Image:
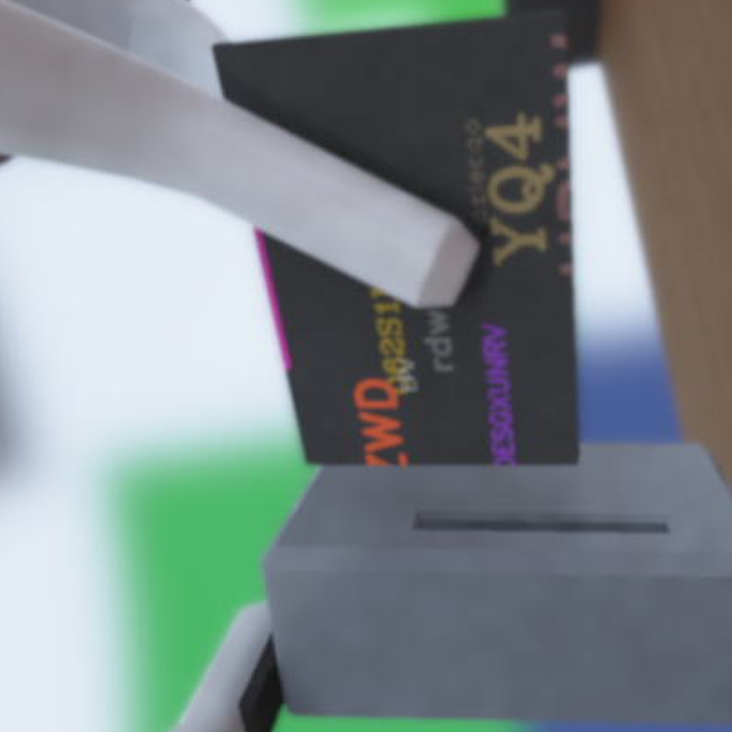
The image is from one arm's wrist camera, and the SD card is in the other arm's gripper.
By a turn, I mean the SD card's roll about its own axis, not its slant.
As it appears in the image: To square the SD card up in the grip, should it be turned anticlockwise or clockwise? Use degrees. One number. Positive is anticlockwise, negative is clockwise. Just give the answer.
2

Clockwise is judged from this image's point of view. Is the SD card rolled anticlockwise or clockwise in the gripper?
Clockwise
